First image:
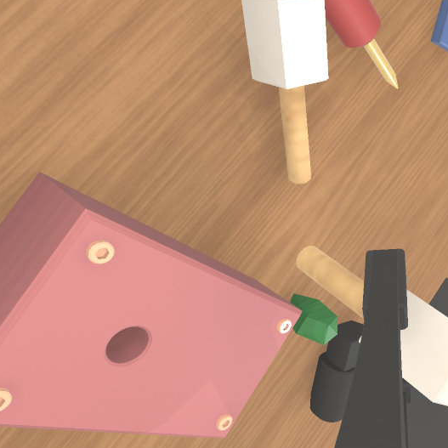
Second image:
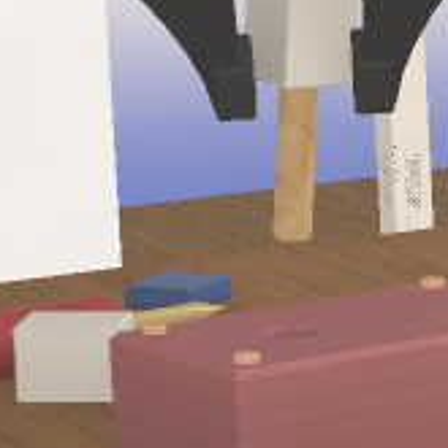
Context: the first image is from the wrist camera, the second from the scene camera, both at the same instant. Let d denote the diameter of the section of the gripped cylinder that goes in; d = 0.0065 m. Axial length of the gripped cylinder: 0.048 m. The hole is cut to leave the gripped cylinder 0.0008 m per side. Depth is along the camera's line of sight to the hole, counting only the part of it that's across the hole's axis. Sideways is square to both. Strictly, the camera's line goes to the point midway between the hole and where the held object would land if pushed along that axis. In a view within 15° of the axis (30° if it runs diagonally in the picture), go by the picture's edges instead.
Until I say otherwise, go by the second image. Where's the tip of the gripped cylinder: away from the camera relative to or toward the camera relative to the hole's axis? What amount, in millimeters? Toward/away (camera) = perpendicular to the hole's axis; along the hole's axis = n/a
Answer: Away, 40 mm
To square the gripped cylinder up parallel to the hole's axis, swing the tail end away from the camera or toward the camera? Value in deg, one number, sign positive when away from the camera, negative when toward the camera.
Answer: 3
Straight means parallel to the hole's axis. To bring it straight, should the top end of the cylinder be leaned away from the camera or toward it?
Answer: Lean it 3 degrees away from the camera.
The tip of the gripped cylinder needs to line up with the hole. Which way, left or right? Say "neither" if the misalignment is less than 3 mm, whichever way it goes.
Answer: neither
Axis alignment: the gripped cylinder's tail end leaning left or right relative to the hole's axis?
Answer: Right
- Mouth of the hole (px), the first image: [129, 346]
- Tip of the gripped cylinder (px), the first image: [304, 255]
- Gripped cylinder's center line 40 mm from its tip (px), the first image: [434, 352]
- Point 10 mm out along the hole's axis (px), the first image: [153, 371]
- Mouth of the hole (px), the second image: [290, 332]
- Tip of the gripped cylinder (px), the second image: [291, 241]
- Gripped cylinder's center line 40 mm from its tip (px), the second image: [301, 11]
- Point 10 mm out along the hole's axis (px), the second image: [287, 271]
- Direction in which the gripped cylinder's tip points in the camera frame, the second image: [-0.02, 0.98, 0.17]
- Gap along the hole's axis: 7 mm
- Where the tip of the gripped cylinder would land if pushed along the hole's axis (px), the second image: [294, 283]
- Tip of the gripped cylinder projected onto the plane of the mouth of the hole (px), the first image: [285, 244]
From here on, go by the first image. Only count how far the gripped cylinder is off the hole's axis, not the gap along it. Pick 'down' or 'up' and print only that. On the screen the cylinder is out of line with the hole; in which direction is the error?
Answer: up
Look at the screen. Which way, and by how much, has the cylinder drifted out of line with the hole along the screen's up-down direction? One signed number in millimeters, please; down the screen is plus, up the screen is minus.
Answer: -37 mm
